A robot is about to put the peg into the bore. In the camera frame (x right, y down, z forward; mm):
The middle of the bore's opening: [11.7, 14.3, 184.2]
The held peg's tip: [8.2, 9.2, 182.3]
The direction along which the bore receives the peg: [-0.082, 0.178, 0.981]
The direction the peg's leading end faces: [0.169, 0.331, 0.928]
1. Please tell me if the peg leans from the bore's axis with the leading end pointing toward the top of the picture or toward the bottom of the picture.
down
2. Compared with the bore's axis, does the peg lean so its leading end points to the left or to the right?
right
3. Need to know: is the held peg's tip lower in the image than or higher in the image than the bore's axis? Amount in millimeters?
higher, 4.7 mm
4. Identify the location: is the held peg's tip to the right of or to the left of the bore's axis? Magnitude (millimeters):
left, 3.7 mm
